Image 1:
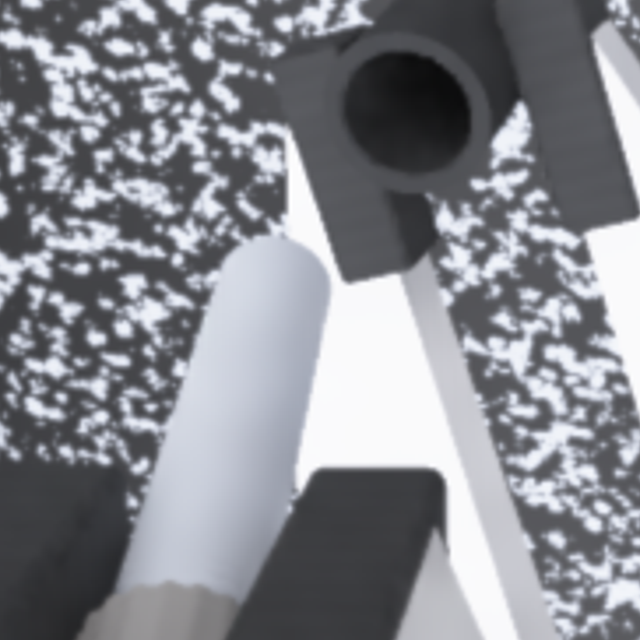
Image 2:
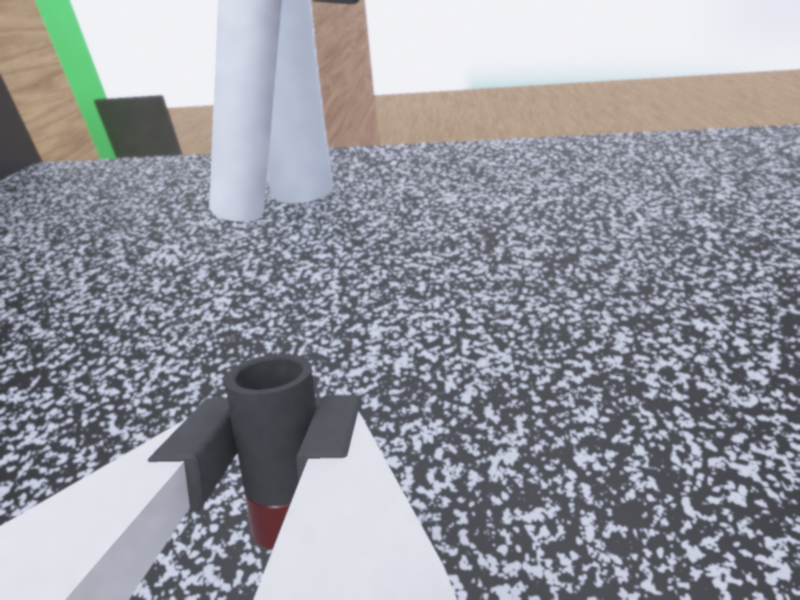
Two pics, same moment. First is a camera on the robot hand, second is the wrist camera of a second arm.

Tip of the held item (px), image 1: (276, 281)
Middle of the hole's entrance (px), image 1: (406, 114)
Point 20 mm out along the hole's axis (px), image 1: (331, 209)
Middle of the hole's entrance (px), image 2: (268, 372)
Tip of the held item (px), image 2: (236, 213)
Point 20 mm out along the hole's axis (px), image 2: (254, 270)
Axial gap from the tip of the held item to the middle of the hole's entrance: 30 mm
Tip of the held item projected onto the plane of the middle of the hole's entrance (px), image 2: (261, 375)
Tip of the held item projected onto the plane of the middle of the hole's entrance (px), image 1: (398, 127)
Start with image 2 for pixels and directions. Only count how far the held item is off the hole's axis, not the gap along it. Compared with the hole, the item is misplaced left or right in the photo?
Left
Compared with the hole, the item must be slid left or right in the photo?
Right
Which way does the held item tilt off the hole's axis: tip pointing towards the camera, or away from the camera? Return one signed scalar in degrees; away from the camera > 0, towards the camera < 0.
9
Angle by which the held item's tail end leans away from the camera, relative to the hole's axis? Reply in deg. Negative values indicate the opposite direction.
-9
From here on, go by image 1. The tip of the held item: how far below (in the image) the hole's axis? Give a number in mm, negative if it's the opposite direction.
1
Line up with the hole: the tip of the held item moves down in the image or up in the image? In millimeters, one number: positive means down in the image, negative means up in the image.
-1
